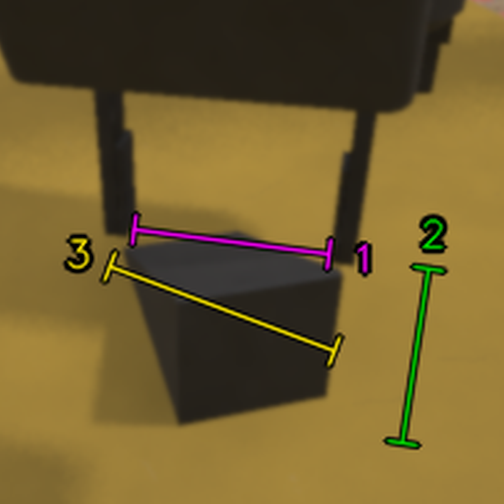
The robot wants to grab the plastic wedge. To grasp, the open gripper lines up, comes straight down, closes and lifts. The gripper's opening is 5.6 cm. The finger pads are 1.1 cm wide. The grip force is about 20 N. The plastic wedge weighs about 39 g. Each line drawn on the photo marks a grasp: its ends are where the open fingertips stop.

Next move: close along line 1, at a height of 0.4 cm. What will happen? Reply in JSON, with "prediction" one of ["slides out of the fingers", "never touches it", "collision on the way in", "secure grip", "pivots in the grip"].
{"prediction": "slides out of the fingers"}
